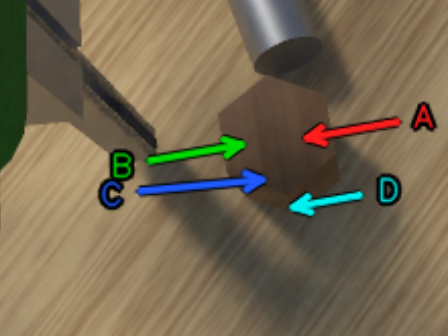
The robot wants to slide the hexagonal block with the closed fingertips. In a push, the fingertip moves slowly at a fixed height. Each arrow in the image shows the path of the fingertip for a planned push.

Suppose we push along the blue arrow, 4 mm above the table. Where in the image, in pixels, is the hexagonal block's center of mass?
[282, 148]

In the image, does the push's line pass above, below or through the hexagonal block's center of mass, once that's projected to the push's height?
Below it

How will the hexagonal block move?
It slides, and turns counterclockwise by about 10° (seen from above).
